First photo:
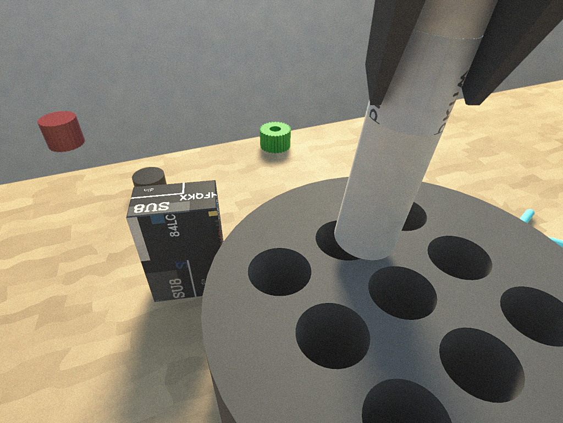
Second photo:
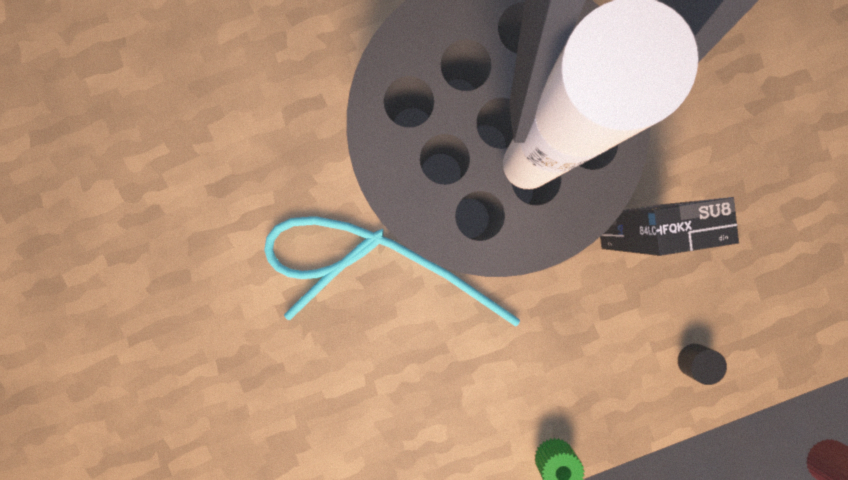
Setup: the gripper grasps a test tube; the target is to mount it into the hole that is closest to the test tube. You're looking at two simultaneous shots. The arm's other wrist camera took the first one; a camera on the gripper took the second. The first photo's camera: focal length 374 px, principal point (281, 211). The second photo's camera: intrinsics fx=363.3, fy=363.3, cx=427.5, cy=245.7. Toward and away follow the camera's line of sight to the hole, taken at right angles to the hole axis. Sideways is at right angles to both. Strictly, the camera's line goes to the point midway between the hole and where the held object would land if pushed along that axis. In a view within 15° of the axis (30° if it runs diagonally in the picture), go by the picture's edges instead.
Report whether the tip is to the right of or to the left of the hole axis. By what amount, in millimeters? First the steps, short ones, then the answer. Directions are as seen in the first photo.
Tip at (363, 239), hole at (344, 239)
Gap along the axis ≈ 7.7 mm
Pushed straight in, it lands at (361, 251)
Its miss has a component of 18.5 px to the right
Scale that way ≈ 2.09 px/mm
Offset = 18.5 / 2.09 = 8.9 mm
So: Right, 8.9 mm
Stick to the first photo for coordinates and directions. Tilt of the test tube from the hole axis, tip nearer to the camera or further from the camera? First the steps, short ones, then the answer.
If it were straight, the test tube would be seen about 48° from end-on
It's seen about 50° from end-on
Its tail end leans 50 - 48 = 2° further from the camera, so its tip points nearer to the camera
So: Nearer
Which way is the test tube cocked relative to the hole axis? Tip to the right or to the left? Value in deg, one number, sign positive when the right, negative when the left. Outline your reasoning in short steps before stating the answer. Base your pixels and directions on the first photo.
Tip at (363, 239)
50 mm back along its center line: (395, 144)
If it were straight, that would be at (382, 144)
The difference has a component of 13.4 px to the right
At about 2.7 px/mm, that's 13.4 / 2.7 = 5.0 mm
Its tail end leans asin(5.0 / 50) = 6° that way, so its tip points to the left
So: -6
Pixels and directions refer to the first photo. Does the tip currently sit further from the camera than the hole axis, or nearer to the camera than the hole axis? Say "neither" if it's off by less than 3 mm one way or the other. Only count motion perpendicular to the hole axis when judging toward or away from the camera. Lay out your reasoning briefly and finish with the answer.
The first photo: tip at (363, 239), hole at (344, 239)
The second photo: tip at (528, 163), hole at (536, 180)
Let g be the gap along the axis, d the offset away from the first photo's camera, and s the offset to the right in the first photo
s ≈ 8.8 mm
In the first photo it looks 1.3 mm out along the axis: 0.73 g + 0.68 d - 0.02 s = 1.3
In the second photo it looks -0.4 mm out along the axis: 0.31 g - 0.6 d - 0.74 s = -0.4
Solving: g = 7.8 mm, d = -6.2 mm
So: Nearer
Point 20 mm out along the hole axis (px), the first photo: (349, 207)
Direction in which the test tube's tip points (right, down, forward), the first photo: [-0.11, 0.77, 0.63]
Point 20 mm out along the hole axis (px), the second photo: (548, 175)
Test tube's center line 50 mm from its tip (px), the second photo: (549, 142)
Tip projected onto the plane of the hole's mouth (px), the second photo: (524, 165)
